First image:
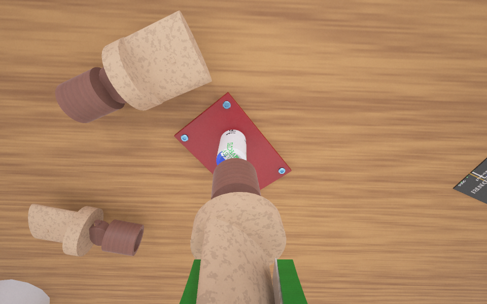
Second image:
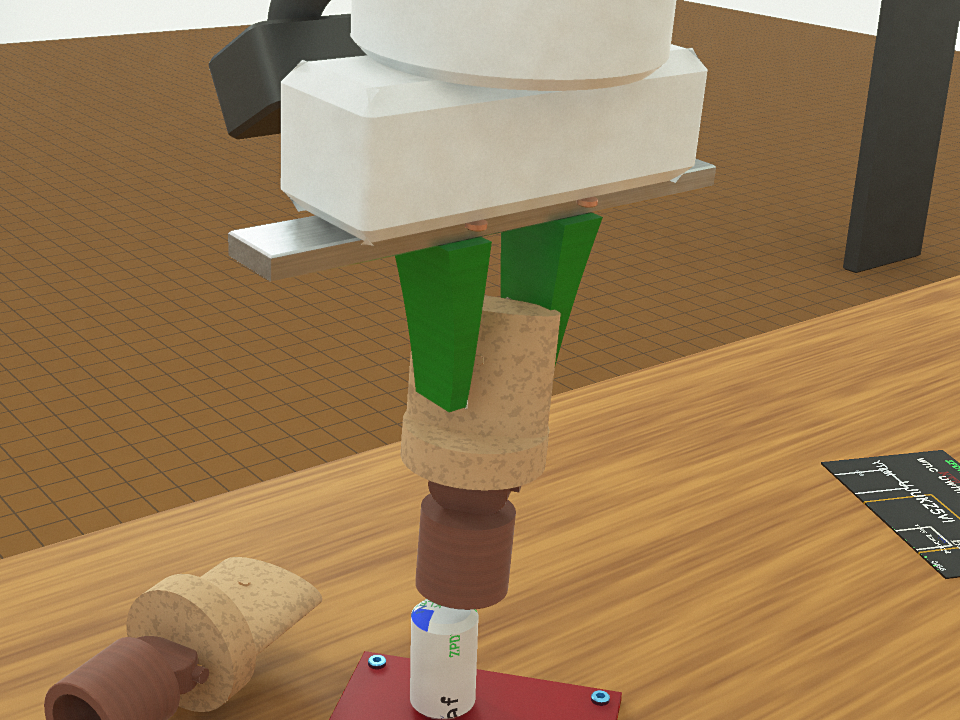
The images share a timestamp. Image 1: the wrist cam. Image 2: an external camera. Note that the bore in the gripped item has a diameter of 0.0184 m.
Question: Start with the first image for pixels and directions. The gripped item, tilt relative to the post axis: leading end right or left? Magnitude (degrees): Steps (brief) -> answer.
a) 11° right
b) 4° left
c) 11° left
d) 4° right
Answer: Leading end at [234, 176]
50 mm back along its center line: [239, 252]
If it were straight, that would be at [230, 252]
The difference has a component of 8.7 px right
At about 2.64 px/mm, that's 8.7 / 2.64 = 3.3 mm
Its tail end leans asin(3.3 / 50) = 4° that way, so its leading end points left
Answer: b
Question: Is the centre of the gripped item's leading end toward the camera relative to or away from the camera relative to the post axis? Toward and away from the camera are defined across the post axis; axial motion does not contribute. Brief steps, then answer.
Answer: The first image: leading end at [234, 176], post at [231, 163]
The second image: leading end at [461, 585], post at [444, 609]
Let g be the gap along the axis, d the offset away from the first image's camera, and s the offset to the right in the first image
s ≈ 2.7 mm
In the first image it looks 7.4 mm out along the axis: 0.52 g + 0.85 d - 0.02 s = 7.4
In the second image it looks 6.2 mm out along the axis: 0.84 g - 0.45 d + 0.31 s = 6.2
Solving: g = 8.3 mm, d = 3.7 mm
Answer: Away
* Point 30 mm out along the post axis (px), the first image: [228, 195]
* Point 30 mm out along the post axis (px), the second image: [447, 511]
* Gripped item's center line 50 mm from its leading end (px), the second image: [477, 412]
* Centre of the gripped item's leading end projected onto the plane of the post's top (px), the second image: [460, 612]
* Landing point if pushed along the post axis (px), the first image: [235, 168]
